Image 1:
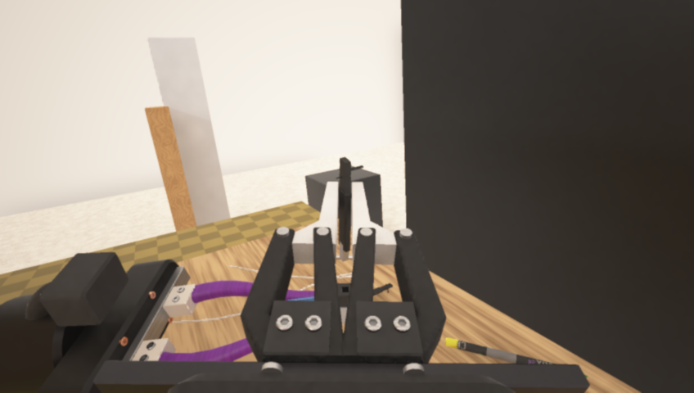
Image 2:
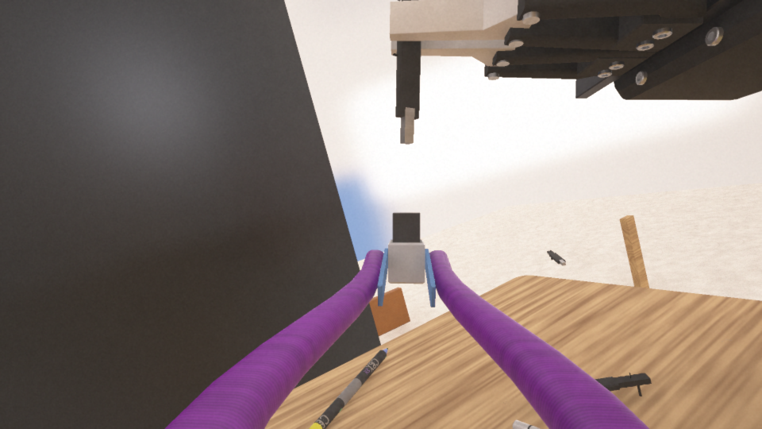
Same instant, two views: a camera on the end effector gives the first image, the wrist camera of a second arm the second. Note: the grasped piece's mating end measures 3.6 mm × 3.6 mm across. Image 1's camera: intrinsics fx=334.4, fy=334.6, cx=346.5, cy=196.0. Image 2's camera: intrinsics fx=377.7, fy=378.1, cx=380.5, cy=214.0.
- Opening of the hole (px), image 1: [345, 289]
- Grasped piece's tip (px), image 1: [344, 258]
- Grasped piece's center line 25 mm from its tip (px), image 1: [344, 222]
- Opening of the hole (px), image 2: [406, 212]
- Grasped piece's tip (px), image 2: [406, 143]
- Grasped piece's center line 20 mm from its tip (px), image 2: [408, 86]
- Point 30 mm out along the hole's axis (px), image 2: [406, 127]
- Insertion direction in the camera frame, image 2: [0.00, 1.00, 0.04]
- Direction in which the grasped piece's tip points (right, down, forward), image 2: [-0.02, 1.00, 0.01]
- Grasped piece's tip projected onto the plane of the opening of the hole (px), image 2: [406, 212]
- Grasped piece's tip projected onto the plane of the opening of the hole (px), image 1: [345, 289]
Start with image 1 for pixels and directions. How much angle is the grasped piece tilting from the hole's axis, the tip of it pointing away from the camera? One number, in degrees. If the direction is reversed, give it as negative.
1
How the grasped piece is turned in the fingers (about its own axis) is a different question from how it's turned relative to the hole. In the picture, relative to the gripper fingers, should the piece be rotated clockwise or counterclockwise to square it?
It should be rotated clockwise.
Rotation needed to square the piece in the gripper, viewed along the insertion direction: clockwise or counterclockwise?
Clockwise
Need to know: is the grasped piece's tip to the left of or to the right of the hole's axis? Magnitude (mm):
0 mm
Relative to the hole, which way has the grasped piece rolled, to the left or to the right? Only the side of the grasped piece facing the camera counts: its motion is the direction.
Right
